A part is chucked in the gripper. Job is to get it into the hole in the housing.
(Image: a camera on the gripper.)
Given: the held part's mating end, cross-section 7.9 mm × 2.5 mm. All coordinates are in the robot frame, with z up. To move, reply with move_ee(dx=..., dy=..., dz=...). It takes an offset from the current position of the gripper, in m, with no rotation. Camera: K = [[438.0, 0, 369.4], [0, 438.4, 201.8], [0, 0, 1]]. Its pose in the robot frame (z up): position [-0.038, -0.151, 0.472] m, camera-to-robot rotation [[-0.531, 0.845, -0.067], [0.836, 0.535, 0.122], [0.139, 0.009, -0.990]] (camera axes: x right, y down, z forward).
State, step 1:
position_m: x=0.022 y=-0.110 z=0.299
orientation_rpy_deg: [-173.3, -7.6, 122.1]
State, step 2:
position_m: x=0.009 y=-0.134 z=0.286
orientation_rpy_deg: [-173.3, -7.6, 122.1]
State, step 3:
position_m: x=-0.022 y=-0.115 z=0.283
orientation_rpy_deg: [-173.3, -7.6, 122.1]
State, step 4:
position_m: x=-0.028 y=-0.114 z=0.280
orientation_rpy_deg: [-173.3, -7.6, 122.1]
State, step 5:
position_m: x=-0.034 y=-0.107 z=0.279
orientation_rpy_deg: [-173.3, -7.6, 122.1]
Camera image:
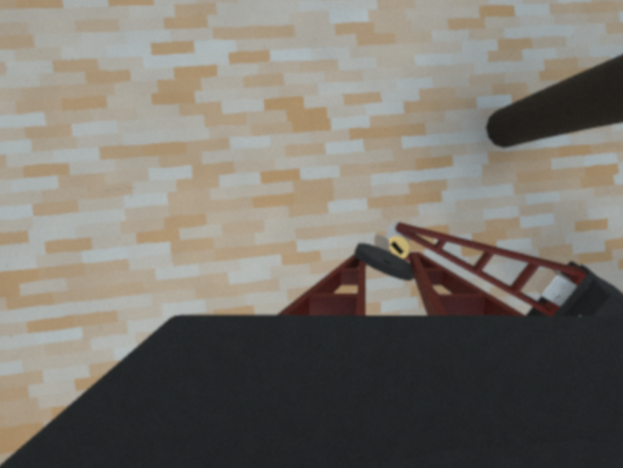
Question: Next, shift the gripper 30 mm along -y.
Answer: move_ee(dx=0.000, dy=-0.030, dz=0.000)
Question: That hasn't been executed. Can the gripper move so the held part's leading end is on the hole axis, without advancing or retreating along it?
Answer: move_ee(dx=0.003, dy=0.011, dz=0.000)
